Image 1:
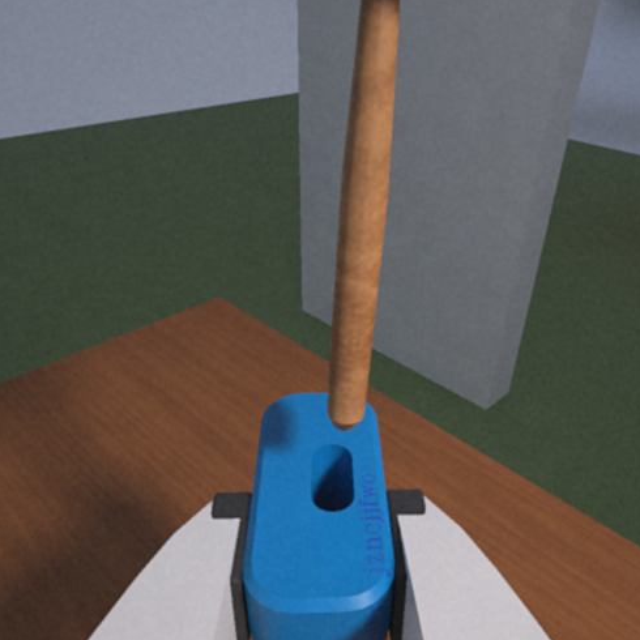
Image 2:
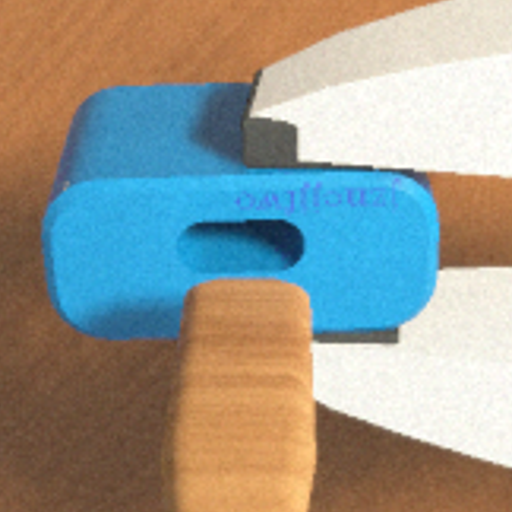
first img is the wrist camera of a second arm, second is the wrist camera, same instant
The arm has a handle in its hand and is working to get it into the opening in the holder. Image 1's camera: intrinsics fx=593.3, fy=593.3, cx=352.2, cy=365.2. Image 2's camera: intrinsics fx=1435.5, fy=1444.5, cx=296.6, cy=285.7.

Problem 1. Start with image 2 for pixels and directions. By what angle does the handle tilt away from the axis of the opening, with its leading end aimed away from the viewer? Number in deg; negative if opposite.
3
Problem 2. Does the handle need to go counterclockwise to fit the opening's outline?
Yes
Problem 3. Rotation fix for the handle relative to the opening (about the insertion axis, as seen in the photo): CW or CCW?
CCW
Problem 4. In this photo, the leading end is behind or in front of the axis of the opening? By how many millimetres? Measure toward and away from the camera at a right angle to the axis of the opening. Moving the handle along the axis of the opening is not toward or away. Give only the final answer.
2 mm in front
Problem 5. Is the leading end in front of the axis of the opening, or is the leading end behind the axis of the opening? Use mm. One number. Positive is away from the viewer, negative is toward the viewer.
-2
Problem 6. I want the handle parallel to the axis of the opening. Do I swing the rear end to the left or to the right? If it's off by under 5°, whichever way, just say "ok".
ok
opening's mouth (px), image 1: [332, 475]
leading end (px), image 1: [344, 413]
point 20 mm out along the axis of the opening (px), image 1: [332, 392]
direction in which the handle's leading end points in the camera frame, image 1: [-0.08, 0.83, 0.55]
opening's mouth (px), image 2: [241, 246]
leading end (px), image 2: [247, 290]
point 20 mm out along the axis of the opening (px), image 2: [240, 320]
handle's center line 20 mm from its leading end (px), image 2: [243, 367]
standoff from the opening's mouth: 16 mm
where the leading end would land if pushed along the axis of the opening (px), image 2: [247, 233]
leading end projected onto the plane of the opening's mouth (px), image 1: [342, 479]
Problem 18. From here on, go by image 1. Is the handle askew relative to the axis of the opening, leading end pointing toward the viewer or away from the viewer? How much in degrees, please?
1° toward
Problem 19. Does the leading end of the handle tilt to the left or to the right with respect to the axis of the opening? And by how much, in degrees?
3° left
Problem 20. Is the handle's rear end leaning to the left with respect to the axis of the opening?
no
